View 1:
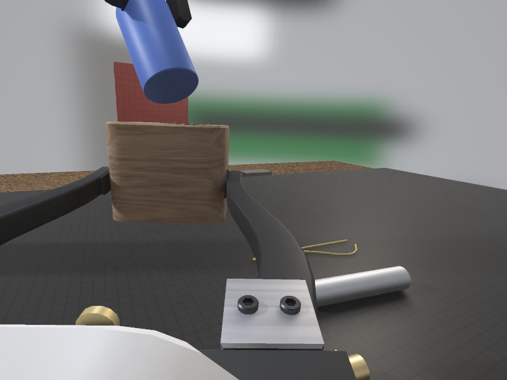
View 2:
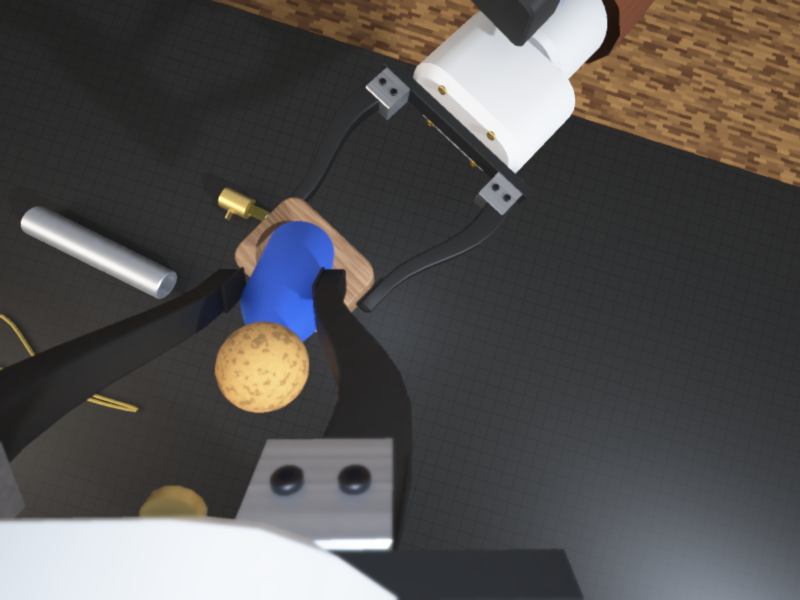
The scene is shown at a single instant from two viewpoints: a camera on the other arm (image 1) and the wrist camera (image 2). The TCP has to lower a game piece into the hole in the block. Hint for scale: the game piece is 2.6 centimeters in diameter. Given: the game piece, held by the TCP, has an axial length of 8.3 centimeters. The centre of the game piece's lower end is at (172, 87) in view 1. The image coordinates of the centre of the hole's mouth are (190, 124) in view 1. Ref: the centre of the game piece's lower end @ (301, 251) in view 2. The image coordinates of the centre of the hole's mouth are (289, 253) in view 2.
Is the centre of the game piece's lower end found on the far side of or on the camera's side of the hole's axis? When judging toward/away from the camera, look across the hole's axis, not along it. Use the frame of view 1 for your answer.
camera's side
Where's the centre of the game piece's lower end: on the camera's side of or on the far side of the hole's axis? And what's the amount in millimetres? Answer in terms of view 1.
3 mm to the camera's side
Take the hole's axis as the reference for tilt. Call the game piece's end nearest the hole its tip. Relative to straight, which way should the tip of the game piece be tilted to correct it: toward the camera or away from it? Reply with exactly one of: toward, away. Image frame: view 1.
away
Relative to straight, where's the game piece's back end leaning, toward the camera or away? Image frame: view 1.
It's leaning away from the camera.
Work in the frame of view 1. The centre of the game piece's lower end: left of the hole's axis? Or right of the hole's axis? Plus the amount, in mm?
8 mm left
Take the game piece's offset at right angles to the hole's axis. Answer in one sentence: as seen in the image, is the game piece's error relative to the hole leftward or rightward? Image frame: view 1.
Its error is leftward.
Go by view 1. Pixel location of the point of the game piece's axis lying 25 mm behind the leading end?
(155, 44)
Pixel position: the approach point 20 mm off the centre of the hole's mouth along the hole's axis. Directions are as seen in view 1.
(189, 81)
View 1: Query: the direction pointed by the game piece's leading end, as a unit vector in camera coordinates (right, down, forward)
[0.38, 0.91, -0.18]
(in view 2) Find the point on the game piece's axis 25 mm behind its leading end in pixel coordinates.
(291, 281)
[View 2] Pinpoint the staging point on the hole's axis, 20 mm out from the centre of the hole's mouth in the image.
(278, 245)
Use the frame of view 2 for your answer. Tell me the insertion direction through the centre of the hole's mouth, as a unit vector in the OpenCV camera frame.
[-0.04, 0.07, 1.00]
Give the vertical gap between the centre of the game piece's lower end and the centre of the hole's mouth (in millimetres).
17
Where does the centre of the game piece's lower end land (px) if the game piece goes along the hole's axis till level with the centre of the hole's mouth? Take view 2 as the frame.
(308, 257)
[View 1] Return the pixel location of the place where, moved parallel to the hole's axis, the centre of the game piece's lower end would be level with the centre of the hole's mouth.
(173, 123)
